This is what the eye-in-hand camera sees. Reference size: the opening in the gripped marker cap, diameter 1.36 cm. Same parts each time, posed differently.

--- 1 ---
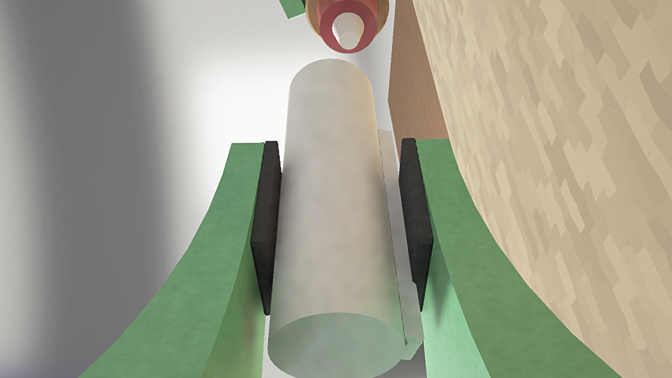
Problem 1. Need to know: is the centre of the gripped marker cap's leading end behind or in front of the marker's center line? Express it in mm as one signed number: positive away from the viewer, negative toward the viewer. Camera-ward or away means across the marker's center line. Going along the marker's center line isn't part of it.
5.2

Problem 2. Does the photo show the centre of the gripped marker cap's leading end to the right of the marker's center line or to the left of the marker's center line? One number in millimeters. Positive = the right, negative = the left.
-3.7
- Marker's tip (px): [348, 40]

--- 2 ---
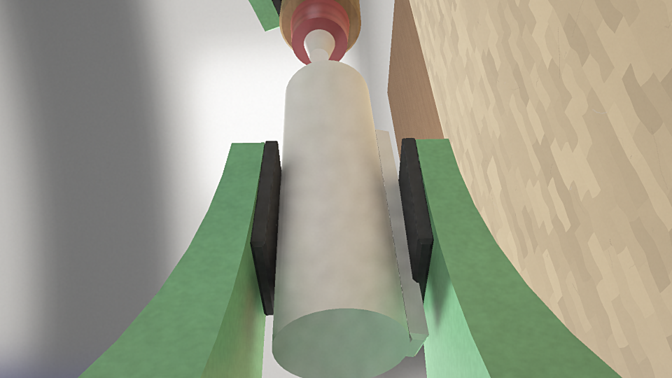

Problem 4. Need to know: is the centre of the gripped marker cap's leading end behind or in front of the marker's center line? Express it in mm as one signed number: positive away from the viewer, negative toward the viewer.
1.6

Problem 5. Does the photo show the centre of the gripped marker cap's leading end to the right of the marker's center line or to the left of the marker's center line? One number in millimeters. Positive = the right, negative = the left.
1.7
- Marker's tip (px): [319, 57]

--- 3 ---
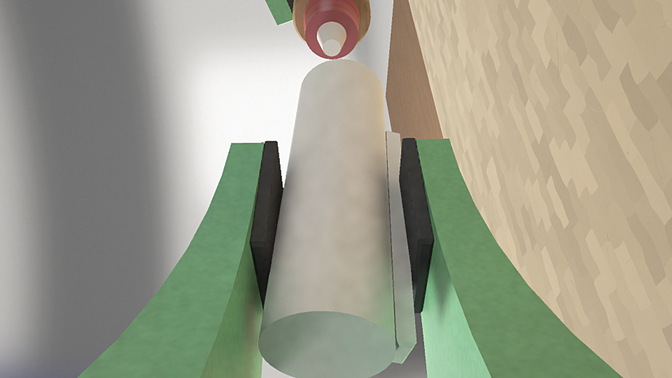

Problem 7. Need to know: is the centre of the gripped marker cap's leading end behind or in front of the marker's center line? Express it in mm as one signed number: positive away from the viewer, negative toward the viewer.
0.1

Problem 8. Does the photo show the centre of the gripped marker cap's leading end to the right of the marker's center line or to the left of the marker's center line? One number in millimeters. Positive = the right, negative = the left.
1.9
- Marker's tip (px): [331, 48]

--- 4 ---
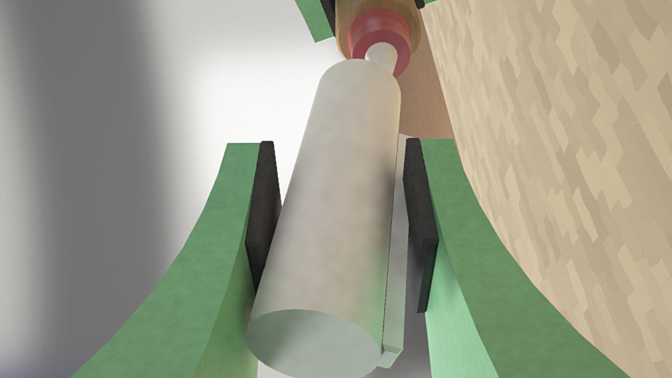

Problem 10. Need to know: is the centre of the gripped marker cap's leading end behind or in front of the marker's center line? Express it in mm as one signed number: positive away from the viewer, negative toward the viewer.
0.9

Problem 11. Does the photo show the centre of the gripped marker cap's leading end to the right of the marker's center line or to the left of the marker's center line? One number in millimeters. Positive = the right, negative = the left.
-5.1
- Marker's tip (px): [383, 71]

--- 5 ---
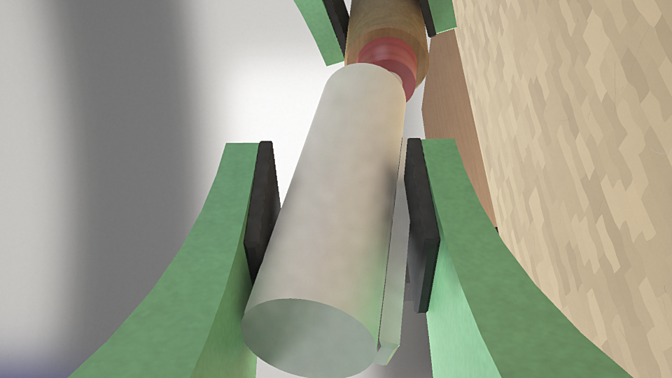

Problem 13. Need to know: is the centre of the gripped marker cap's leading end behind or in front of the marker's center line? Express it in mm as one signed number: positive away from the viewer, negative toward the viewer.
-2.1

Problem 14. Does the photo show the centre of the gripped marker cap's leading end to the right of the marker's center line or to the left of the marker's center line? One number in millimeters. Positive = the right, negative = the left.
-4.4
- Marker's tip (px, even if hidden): [386, 100]
